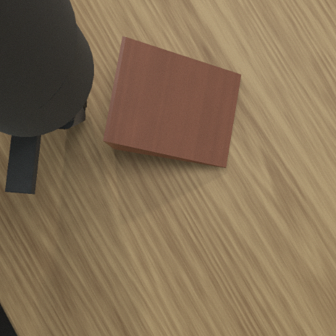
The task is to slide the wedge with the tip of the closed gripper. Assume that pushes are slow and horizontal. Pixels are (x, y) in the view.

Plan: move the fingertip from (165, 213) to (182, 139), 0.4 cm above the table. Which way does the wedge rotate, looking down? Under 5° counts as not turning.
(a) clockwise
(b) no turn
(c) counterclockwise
c
